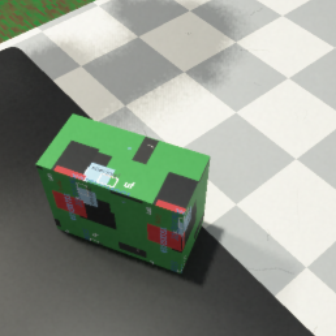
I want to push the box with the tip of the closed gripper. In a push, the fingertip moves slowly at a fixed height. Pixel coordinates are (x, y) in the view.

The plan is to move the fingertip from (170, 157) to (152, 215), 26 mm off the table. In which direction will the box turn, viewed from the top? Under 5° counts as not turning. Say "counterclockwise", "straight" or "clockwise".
clockwise
